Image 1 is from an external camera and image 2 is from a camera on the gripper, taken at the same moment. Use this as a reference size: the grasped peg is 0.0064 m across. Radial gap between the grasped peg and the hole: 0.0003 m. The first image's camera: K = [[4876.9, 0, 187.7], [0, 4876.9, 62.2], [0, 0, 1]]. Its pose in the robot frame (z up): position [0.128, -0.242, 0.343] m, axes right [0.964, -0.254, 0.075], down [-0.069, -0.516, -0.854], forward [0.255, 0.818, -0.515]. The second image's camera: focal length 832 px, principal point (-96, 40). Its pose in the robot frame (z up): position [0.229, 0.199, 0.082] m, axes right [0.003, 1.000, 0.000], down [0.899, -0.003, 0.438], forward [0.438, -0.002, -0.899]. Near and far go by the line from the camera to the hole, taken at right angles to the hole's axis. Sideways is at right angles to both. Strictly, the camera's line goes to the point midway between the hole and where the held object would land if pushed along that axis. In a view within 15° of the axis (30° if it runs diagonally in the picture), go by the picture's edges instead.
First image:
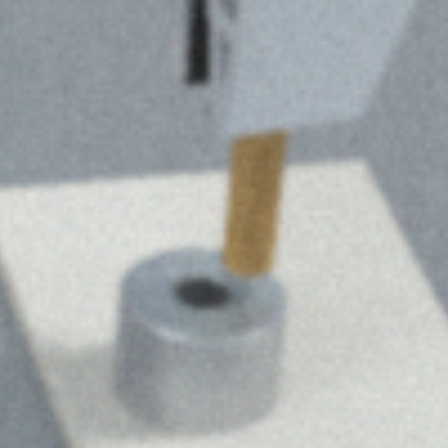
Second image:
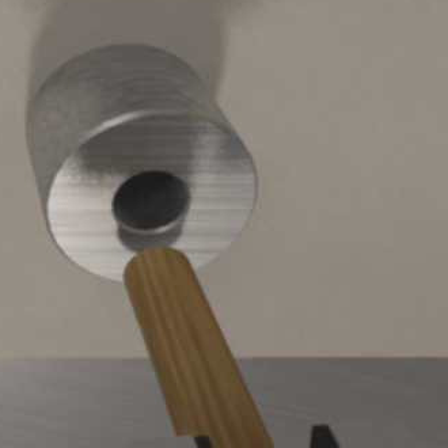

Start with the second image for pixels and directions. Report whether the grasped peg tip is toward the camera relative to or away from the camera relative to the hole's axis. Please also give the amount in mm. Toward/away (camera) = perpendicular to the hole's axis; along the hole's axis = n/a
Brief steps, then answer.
The second image: leading end at (155, 268), hole at (151, 203)
The first image: leading end at (247, 265), hole at (203, 292)
Let g be the gap along the axis, d the offset away from the second image's camera, and s the offset to the right in the second image
s ≈ -2.0 mm
In the second image it looks 5.8 mm out along the axis: 0.64 g + 0.77 d + 0.01 s = 5.8
In the first image it looks 5.0 mm across the axis (right is positive): 0.74 d - 0.67 s = 5.0
Solving: g = 3.1 mm, d = 4.9 mm
Answer: 4.9 mm away
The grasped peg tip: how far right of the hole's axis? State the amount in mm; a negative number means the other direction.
-2.0
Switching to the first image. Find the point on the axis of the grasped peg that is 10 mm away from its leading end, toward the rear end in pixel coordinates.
(254, 195)
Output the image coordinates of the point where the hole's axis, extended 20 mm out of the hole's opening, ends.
(216, 151)
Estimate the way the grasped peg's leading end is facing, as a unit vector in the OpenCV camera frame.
[-0.07, 0.85, 0.52]
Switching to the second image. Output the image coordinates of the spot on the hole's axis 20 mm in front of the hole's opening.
(222, 368)
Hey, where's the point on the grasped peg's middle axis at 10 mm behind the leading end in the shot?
(187, 349)
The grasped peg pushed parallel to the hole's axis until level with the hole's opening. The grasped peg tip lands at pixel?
(146, 246)
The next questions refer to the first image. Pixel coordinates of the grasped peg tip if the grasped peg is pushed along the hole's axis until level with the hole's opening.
(245, 287)
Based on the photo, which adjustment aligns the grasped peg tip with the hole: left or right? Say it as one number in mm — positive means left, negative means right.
5.0
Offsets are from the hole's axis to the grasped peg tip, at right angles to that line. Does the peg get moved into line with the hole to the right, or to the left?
left
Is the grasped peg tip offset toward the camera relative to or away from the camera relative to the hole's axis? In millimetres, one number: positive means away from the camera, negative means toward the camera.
1.9
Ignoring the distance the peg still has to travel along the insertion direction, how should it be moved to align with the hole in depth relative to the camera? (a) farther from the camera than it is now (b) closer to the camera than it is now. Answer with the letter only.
b
